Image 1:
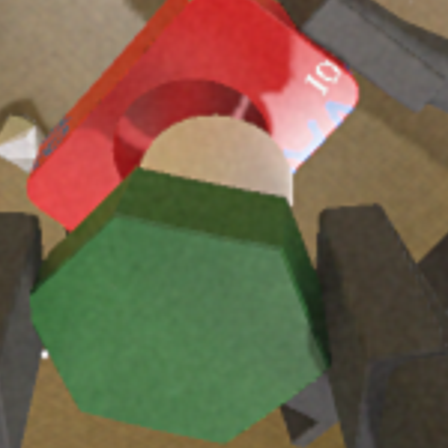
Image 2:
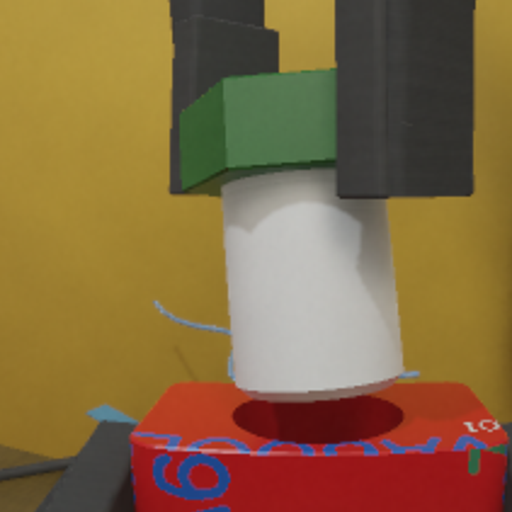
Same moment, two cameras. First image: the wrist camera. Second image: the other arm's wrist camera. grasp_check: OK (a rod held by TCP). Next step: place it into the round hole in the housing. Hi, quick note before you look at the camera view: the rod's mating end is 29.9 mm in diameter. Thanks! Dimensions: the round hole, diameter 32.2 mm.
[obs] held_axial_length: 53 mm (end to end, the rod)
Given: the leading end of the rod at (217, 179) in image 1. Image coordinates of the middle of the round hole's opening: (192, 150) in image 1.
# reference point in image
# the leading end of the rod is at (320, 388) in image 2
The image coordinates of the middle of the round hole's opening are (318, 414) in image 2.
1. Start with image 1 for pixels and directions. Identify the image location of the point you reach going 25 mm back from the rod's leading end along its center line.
(200, 243)
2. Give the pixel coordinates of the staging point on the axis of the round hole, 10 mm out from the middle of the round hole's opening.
(193, 173)
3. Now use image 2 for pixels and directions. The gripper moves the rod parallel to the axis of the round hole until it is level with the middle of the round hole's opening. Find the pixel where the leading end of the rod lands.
(320, 424)
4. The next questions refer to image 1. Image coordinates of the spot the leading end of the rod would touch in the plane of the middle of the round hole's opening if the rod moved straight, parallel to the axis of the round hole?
(215, 164)
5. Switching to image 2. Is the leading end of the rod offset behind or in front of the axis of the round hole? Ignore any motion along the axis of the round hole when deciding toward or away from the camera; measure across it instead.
in front
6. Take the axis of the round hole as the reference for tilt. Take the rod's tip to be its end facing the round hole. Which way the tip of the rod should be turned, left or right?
It should be turned to the left.
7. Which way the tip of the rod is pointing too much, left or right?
It points too much to the right.
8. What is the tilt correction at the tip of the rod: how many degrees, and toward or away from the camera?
8° away from the camera
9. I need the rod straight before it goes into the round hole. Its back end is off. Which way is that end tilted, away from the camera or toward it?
Away from the camera.
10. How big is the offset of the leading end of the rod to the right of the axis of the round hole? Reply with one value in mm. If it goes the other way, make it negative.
0
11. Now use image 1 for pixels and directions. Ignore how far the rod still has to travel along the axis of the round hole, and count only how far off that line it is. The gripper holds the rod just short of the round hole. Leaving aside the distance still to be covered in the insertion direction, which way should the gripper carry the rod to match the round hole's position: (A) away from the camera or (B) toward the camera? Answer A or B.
B
